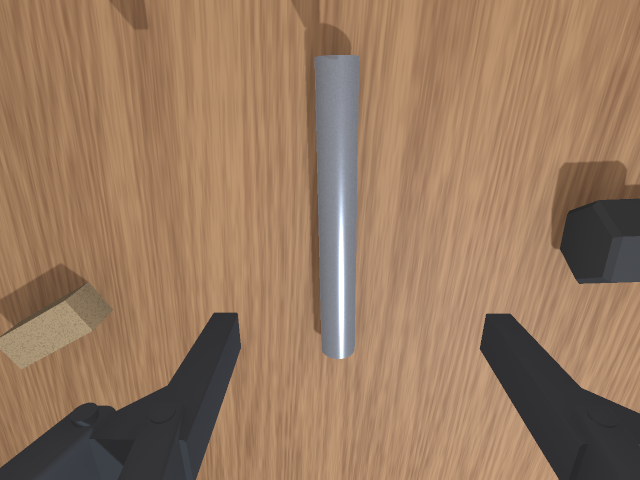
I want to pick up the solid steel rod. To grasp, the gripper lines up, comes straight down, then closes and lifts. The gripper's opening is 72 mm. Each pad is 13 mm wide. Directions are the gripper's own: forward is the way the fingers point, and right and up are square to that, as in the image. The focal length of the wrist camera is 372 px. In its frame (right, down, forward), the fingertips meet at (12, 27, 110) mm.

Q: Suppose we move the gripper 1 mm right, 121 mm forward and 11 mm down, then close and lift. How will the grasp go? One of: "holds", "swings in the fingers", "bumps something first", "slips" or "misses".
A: slips

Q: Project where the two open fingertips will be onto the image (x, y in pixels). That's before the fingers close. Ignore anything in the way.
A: (285, 228) and (403, 227)
